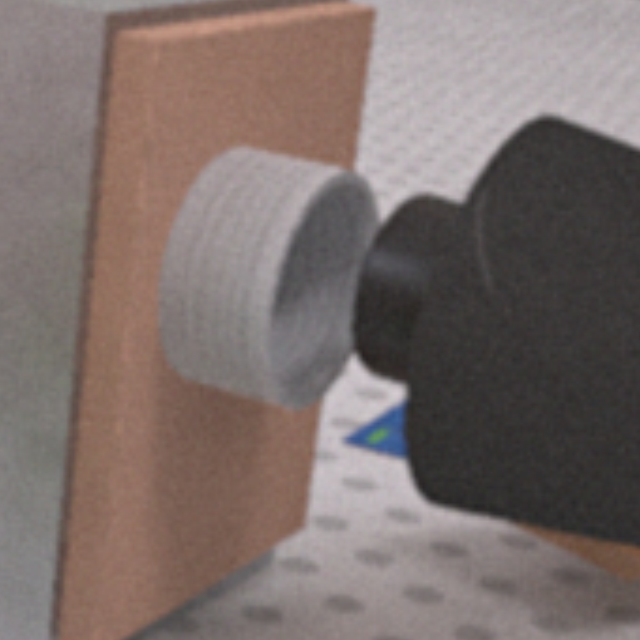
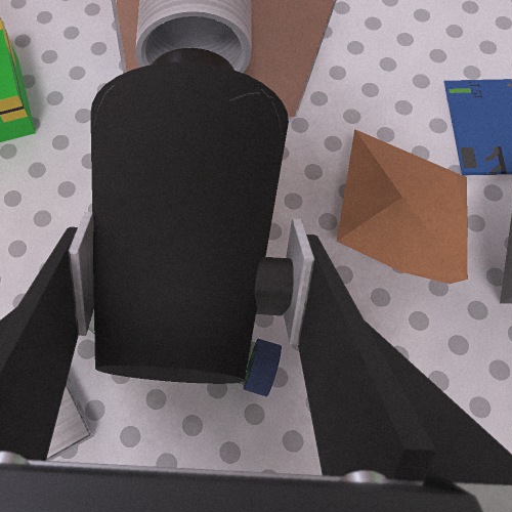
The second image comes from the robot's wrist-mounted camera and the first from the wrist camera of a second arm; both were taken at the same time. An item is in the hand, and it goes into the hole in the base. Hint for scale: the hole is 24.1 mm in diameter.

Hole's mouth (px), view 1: [325, 291]
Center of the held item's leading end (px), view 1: [396, 283]
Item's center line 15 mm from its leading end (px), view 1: [515, 318]
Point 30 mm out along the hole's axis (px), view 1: [565, 354]
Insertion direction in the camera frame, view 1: [-0.84, -0.26, 0.47]
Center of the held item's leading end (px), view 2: [192, 77]
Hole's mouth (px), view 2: [192, 56]
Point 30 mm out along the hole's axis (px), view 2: [188, 162]
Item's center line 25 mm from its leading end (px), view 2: [184, 172]
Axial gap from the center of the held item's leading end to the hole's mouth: 9 mm
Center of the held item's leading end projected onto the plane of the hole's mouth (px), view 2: [193, 47]
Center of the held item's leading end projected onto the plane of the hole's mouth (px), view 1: [328, 266]

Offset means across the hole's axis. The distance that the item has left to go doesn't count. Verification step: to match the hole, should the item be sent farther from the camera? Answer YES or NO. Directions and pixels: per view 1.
YES

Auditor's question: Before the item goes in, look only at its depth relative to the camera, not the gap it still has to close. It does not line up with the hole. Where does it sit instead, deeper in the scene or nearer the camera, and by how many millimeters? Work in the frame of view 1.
Nearer the camera, 1 mm

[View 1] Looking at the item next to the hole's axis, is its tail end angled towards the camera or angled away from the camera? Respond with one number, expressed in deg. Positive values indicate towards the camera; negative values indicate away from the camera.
1

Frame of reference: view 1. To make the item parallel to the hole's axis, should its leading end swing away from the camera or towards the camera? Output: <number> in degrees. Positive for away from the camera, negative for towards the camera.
-1

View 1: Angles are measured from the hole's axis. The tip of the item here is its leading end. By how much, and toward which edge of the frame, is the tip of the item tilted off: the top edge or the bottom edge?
2° toward the top edge
